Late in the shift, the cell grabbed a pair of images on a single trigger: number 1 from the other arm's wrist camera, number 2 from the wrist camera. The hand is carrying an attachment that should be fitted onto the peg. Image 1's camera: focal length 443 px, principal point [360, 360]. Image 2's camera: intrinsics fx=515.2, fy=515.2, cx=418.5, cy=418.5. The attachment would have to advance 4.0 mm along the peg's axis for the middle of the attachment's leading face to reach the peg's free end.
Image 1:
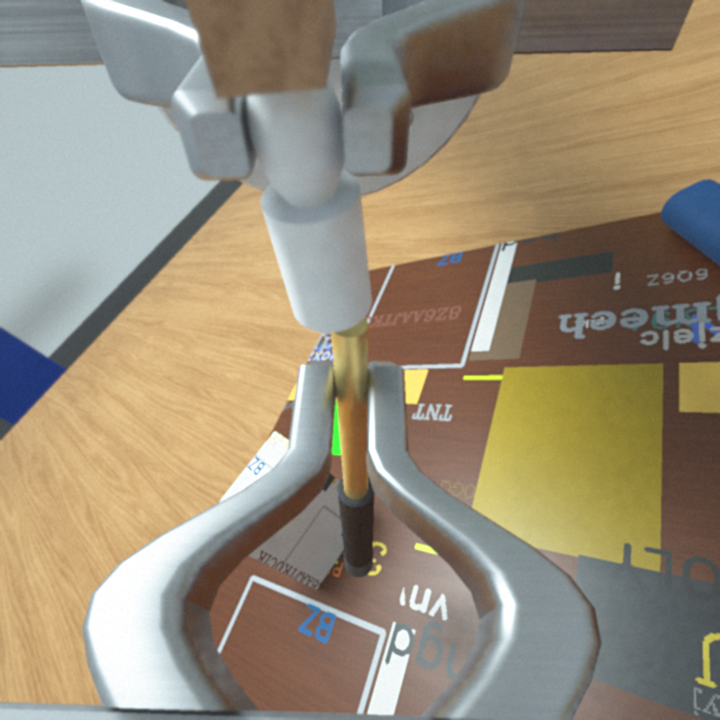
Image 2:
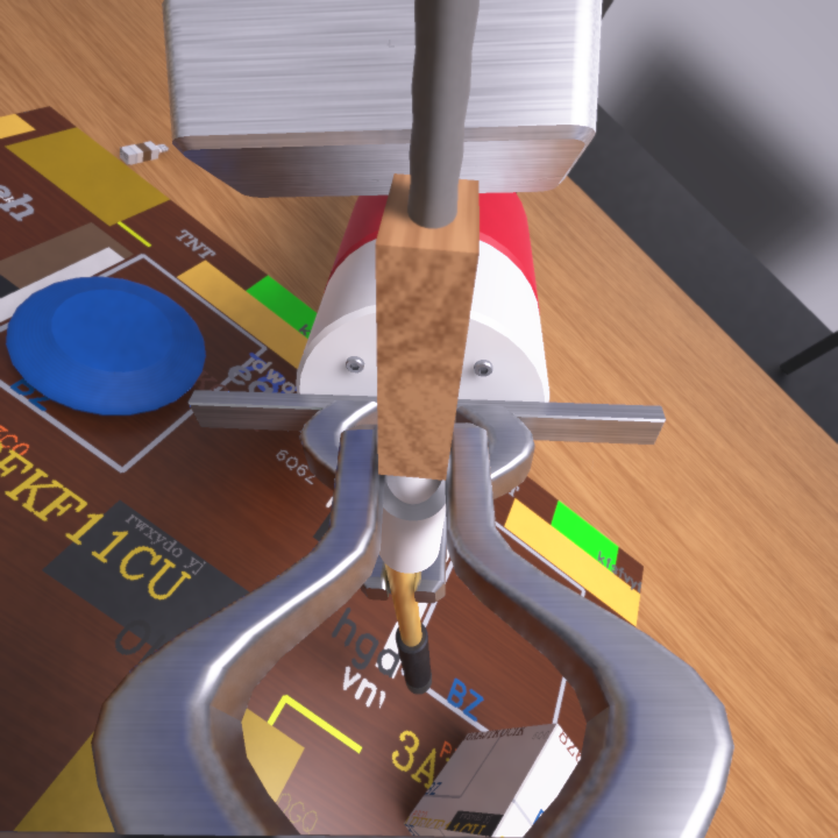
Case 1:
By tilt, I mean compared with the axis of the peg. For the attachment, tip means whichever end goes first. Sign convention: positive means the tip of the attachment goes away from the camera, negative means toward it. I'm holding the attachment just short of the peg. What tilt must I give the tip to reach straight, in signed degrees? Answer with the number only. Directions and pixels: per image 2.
4
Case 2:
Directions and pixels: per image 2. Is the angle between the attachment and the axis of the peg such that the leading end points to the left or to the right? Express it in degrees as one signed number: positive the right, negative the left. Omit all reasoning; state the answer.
-6
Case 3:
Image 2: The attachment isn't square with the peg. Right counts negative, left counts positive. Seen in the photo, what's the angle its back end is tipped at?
-6°
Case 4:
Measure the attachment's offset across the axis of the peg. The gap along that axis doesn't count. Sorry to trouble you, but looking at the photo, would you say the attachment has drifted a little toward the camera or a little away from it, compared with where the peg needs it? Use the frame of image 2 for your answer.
toward
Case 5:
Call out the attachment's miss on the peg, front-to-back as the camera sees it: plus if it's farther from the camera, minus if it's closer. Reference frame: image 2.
-0.6 mm
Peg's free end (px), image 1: [349, 324]
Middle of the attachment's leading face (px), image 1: [332, 304]
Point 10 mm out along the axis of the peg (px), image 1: [347, 271]
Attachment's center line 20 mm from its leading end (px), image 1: [307, 180]
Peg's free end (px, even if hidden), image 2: [397, 552]
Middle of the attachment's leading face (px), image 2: [408, 545]
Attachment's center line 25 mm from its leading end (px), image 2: [414, 465]
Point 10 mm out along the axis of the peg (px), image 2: [393, 529]
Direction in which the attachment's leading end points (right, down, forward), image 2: [-0.05, 0.68, 0.73]
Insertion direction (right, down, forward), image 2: [0.04, 0.62, 0.78]
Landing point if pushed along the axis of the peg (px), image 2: [409, 553]
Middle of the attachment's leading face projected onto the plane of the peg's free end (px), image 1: [334, 323]
